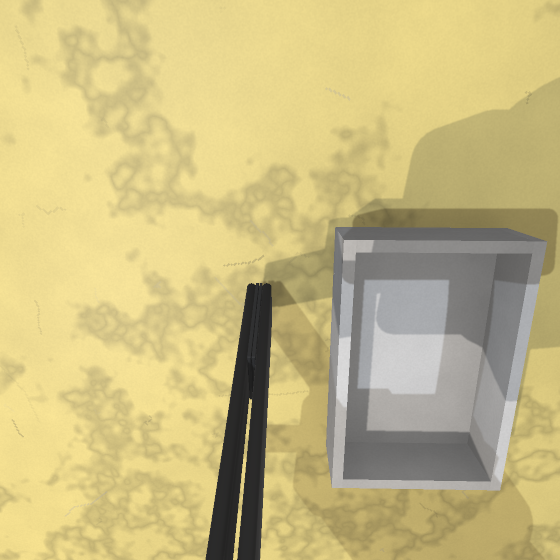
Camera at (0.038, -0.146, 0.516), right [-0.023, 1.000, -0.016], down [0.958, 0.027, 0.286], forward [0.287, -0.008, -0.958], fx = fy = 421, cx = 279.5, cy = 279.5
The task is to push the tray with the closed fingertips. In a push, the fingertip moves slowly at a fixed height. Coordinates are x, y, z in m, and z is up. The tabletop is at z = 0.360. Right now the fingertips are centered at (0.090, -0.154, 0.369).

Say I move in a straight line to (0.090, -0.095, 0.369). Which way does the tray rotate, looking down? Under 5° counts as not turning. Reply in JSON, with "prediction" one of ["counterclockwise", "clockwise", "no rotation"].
{"prediction": "clockwise"}

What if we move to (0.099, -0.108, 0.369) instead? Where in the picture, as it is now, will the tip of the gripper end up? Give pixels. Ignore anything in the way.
(383, 328)

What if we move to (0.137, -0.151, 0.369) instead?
(267, 411)

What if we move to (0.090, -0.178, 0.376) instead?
(192, 306)

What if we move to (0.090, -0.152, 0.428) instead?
(254, 384)
